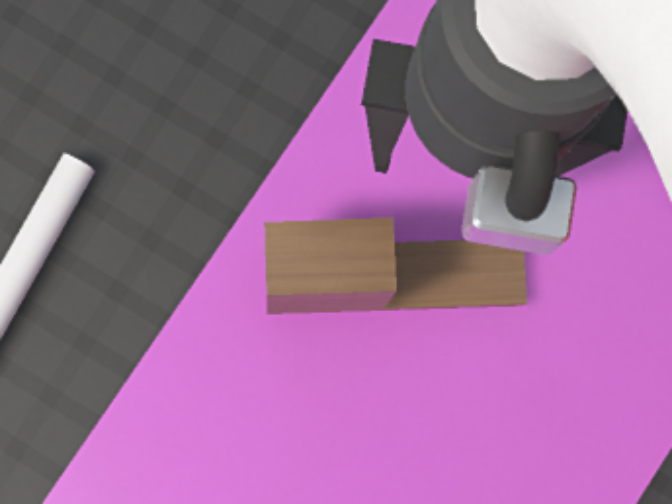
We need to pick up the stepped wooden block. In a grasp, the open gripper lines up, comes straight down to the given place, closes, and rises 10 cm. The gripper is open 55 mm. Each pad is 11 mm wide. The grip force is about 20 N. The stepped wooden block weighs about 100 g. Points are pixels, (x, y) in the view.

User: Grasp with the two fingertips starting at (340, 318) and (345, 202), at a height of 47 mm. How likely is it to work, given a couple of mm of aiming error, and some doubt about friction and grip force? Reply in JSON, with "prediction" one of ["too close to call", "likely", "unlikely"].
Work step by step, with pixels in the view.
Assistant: Way in: clear.
The fingers overlap it by 28 mm from their tips.
Width at the pads: 33 mm
Once gripped, the pads press on it head-on.
Weight: about 100 g
Center of mass: (344, 269), 2 mm horizontally from the middle of where it's gripped
The pads can hold that.
Answer: {"prediction": "likely"}
